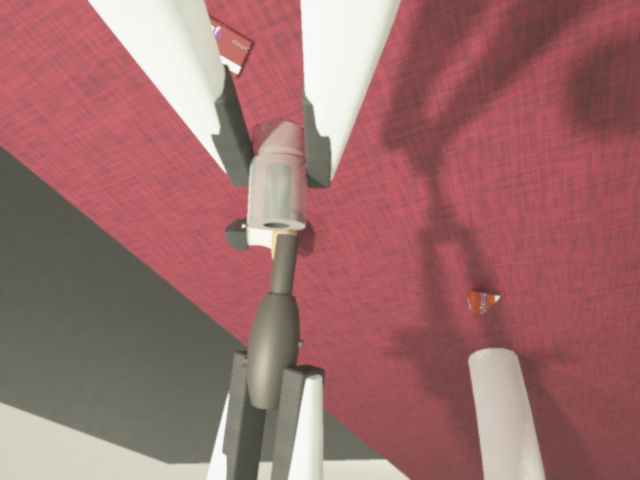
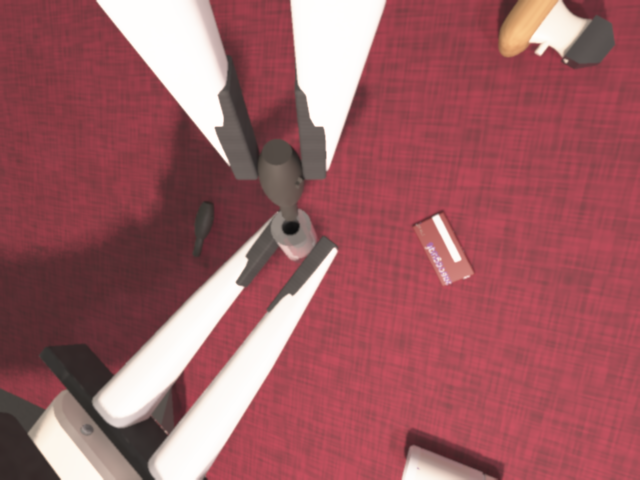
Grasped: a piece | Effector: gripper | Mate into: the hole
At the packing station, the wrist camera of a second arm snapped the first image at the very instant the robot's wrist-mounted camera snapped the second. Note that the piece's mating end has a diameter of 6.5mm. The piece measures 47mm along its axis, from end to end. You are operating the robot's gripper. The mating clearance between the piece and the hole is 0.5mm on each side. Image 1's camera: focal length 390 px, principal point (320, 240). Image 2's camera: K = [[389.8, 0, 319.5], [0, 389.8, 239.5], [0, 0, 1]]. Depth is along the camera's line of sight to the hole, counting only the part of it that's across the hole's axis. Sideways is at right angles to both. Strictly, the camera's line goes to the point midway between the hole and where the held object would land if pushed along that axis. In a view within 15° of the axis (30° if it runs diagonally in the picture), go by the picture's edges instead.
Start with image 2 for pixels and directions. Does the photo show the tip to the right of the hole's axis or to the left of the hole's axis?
right
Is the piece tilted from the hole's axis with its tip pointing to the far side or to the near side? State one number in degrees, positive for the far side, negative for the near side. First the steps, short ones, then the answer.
If it were straight, the piece would be seen about 25° from end-on
It's seen about 22° from end-on
Its rear end leans 25 - 22 = 3° to the near side, so its tip points to the far side
So: 3
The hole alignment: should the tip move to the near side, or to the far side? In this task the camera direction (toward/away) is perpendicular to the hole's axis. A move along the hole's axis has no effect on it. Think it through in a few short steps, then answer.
Image 2: tip at (290, 213), hole at (290, 226)
Image 1: tip at (288, 235), hole at (276, 225)
Let g be the gap along the axis, d the offset away from image 2's camera, and s the offset to the right in image 2
s ≈ 2.3 mm
In image 2 it looks 4.5 mm out along the axis: 0.39 g + 0.92 d - 0.02 s = 4.5
In image 1 it looks 2.7 mm out along the axis: 0.98 g + 0.06 d + 0.21 s = 2.7
Solving: g = 2.0 mm, d = 4.1 mm
So: near side
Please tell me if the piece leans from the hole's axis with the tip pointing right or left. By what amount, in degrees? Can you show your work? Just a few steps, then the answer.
Tip at (290, 213)
30 mm back along its center line: (282, 179)
If it were straight, that would be at (271, 178)
The difference has a component of 9.8 px right
At about 3.16 px/mm, that's 9.8 / 3.16 = 3.1 mm
Its rear end leans asin(3.1 / 30) = 6° that way, so its tip points left
So: left, 6 degrees
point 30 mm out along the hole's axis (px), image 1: (272, 336)
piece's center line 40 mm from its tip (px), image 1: (270, 379)
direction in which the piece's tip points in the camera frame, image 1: [0.11, -0.99, 0.11]
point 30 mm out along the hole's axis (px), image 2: (272, 195)
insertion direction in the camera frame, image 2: [0.13, 0.30, 0.94]
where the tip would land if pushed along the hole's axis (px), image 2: (291, 215)
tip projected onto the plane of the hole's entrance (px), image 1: (288, 228)
